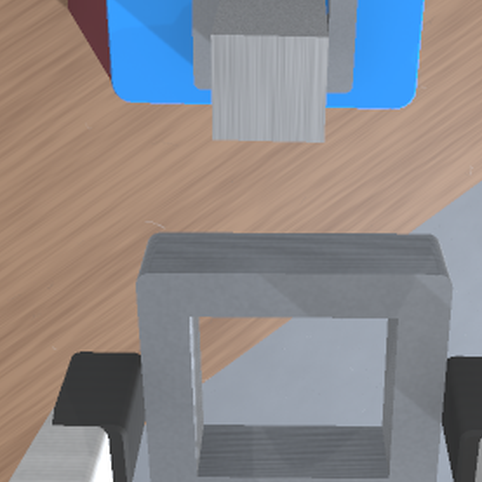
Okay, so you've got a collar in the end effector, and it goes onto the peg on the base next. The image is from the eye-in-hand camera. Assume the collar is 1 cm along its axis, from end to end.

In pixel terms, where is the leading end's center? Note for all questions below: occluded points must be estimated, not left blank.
(293, 352)
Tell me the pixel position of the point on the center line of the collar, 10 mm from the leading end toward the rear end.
(293, 399)
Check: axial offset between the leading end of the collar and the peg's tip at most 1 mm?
No
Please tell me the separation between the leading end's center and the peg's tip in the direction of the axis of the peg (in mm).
57.5 mm
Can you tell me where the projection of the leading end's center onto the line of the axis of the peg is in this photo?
(257, 255)
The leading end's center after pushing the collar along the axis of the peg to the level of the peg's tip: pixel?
(294, 164)
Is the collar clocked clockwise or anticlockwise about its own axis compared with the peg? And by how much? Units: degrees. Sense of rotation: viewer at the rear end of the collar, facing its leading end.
Anticlockwise, 1 degree
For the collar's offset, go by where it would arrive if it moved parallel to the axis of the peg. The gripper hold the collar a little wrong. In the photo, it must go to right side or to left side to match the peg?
Left side
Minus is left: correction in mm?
-5.6 mm
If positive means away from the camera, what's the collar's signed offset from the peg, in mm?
+16.5 mm
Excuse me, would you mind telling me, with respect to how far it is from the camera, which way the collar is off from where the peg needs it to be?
Too far from the camera
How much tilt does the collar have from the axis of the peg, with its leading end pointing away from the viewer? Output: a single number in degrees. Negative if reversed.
+2
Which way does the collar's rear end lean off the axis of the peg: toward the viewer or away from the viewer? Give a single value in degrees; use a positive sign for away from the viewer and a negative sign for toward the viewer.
-2
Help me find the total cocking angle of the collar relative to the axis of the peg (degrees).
2 degrees
